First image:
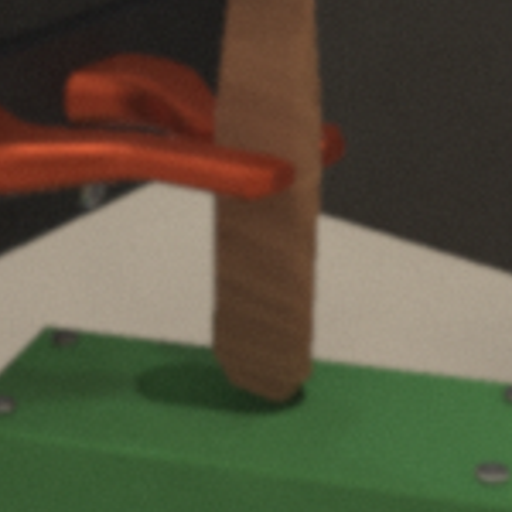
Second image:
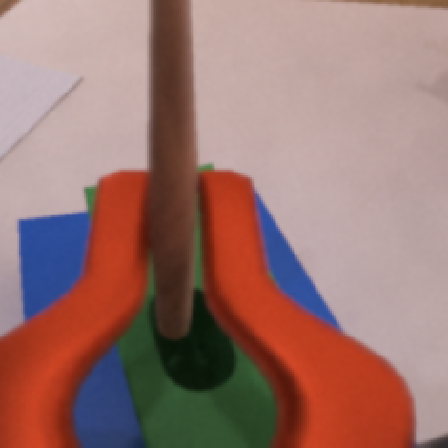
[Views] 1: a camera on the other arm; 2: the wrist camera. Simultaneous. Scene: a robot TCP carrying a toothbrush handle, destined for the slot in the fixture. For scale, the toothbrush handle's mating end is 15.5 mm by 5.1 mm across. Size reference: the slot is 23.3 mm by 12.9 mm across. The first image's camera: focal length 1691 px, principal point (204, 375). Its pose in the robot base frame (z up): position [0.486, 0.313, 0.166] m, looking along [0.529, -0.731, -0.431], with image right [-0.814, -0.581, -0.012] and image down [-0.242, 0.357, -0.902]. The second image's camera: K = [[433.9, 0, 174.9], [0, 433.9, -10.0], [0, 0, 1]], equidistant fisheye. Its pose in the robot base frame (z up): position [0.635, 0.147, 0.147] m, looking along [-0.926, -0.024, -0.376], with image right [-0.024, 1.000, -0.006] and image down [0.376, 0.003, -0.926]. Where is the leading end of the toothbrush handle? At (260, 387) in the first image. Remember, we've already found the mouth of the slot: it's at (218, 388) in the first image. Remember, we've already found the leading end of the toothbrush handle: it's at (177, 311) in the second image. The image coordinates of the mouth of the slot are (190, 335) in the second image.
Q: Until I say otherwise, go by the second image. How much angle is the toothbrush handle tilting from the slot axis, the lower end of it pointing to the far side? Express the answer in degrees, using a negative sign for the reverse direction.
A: -1.2

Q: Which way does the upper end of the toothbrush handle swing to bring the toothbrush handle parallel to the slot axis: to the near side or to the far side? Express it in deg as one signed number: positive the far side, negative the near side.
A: -1.2

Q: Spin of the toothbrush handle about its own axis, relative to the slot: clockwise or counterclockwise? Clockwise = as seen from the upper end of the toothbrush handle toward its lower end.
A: clockwise

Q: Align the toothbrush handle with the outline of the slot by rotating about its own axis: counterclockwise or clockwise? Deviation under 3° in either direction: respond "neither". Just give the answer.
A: counterclockwise

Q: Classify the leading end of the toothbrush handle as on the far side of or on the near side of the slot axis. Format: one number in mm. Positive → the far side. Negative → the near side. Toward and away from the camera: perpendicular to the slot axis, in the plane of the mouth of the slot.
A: 5

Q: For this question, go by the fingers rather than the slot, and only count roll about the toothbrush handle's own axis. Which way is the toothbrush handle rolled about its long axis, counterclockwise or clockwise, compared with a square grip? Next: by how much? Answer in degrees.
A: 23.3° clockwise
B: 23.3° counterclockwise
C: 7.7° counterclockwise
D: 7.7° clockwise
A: D

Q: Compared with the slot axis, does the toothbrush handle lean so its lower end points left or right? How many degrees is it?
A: right, 0.5°
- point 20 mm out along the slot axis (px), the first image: (217, 247)
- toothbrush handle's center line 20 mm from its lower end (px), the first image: (264, 246)
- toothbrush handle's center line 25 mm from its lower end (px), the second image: (176, 238)
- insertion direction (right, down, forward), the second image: [0.01, 0.93, 0.38]
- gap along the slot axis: 0 mm
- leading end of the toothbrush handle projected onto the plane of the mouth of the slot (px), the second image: (177, 312)
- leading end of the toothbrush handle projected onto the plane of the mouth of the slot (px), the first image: (260, 391)

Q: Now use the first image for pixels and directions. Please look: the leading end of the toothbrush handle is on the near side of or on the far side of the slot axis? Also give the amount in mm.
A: near side, 1 mm

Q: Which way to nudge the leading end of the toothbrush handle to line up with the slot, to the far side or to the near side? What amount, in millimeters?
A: far side, 1 mm
